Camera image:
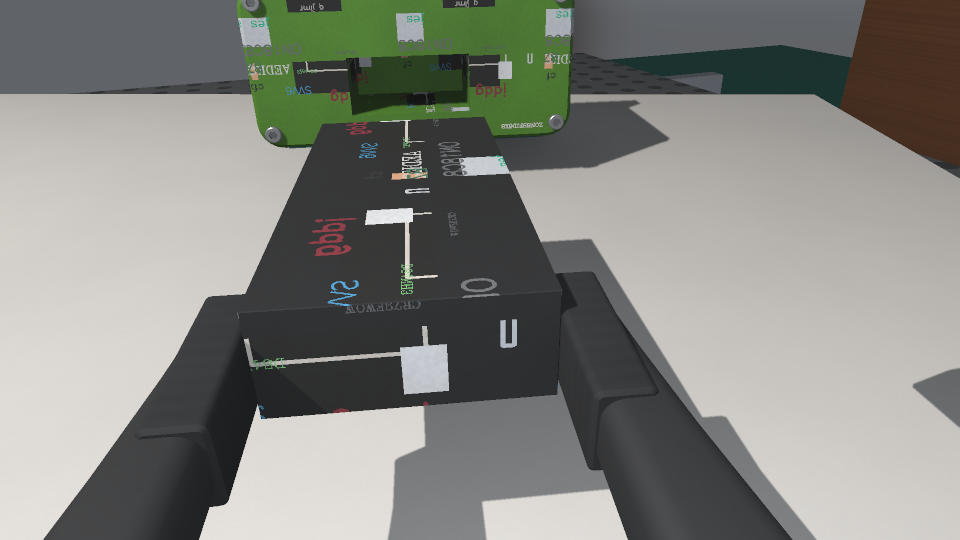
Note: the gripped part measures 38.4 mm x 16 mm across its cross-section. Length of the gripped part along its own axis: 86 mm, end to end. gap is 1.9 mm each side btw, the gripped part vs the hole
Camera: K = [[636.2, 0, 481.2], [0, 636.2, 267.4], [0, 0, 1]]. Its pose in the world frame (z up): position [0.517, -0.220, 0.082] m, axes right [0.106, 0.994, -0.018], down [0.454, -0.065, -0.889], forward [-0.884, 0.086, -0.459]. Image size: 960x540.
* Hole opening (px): (409, 85)
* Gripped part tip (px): (406, 152)
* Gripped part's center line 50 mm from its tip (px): (407, 236)
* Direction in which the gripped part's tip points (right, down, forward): [-0.11, -0.45, 0.88]
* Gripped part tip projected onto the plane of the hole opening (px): (406, 87)
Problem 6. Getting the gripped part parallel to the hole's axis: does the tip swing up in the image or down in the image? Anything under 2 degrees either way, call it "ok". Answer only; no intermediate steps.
ok
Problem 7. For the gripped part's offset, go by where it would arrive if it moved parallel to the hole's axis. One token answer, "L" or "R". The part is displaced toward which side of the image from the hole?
L
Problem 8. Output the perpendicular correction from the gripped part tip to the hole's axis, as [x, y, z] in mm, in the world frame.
[0.0, 1.3, 0.8]
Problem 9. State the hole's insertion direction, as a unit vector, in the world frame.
[-1.00, 0.00, 0.00]
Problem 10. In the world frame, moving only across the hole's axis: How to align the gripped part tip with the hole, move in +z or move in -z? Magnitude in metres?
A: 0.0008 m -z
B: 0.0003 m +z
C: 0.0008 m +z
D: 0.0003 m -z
C
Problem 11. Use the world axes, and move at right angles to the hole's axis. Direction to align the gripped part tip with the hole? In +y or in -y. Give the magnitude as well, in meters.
+y, 0.0013 m
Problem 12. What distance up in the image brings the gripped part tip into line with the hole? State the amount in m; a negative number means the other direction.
+0.0008
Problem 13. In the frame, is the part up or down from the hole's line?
It's down from the line in the frame.
